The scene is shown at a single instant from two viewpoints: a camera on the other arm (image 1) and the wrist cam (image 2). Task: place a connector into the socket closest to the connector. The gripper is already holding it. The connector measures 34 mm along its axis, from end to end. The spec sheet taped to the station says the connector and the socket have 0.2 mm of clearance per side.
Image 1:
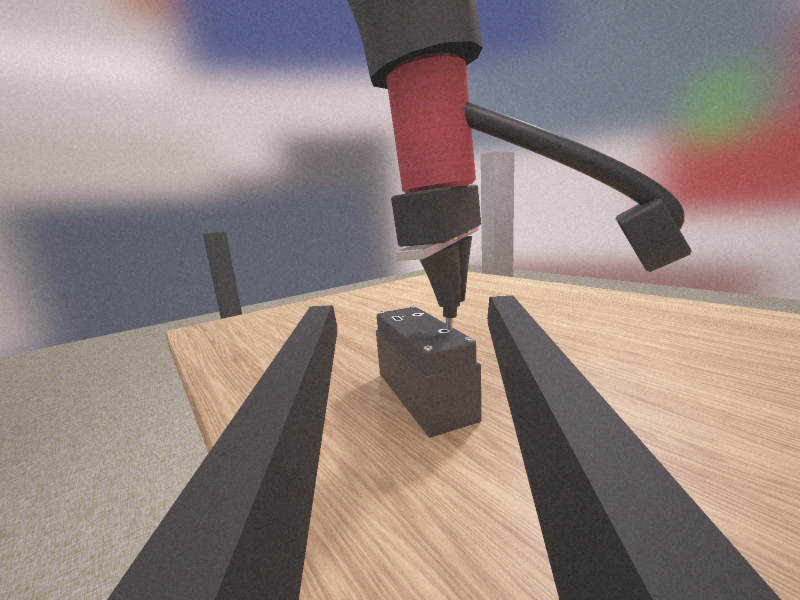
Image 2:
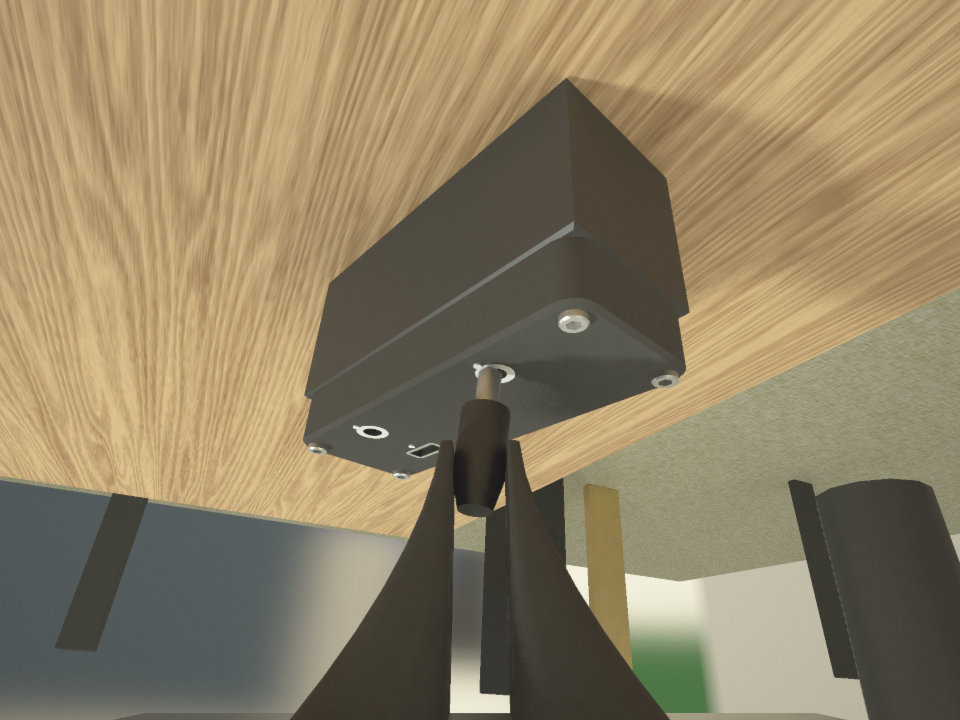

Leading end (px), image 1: [448, 329]
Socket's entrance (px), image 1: [444, 330]
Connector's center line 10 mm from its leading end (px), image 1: [449, 317]
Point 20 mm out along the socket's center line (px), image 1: [443, 307]
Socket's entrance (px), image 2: [495, 373]
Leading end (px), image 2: [490, 371]
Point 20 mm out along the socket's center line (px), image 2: [492, 452]
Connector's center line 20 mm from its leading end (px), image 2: [481, 448]
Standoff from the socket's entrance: 0.13 cm
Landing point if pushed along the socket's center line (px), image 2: [490, 366]
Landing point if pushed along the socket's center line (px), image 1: [448, 330]
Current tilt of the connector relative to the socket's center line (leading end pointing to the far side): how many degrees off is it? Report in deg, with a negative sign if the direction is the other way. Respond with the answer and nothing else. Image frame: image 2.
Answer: 5
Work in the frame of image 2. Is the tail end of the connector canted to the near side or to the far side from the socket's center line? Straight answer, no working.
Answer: Near side
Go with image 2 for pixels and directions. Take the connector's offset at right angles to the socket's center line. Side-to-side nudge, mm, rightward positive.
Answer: 1.1 mm
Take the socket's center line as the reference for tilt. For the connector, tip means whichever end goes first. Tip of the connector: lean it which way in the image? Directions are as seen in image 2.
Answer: Left
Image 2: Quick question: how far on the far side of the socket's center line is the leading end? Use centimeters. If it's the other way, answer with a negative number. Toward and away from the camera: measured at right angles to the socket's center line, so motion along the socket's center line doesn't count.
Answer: -0.34
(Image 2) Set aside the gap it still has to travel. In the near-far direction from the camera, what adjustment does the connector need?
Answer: Move it farther from the camera.
